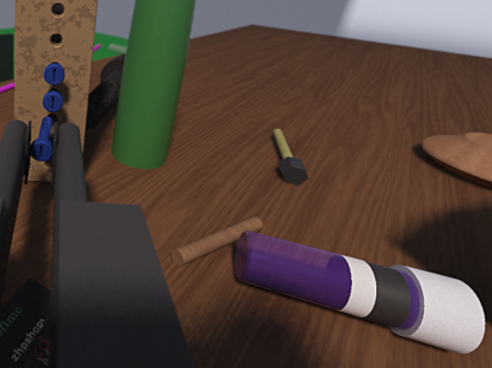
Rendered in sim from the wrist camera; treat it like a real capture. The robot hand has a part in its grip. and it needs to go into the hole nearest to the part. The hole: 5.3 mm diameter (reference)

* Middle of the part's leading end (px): (47, 121)
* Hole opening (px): (52, 119)
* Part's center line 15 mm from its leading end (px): (44, 136)
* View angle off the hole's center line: 25°
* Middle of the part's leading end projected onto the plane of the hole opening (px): (48, 113)
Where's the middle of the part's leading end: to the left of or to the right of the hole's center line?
Left
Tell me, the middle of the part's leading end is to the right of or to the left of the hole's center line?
Left
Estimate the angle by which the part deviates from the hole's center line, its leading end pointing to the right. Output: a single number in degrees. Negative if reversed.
2
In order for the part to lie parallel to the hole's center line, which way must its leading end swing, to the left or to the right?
Left
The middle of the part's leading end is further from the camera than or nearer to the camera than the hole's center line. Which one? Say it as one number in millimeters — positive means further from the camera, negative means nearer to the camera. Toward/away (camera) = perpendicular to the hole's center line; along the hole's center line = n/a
-3.0
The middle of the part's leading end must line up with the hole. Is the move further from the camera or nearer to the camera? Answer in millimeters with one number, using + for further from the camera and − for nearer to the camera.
3.0
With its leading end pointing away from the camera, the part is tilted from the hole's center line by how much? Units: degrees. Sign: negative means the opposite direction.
-2
